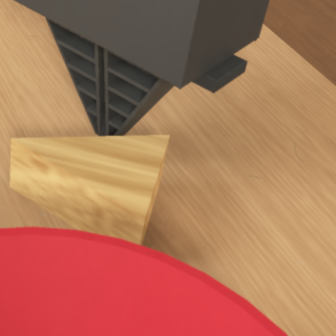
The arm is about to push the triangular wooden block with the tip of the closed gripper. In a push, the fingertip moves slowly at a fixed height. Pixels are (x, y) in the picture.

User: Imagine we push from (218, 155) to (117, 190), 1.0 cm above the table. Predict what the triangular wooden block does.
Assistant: It slides, and turns counterclockwise by about 10° (seen from above).
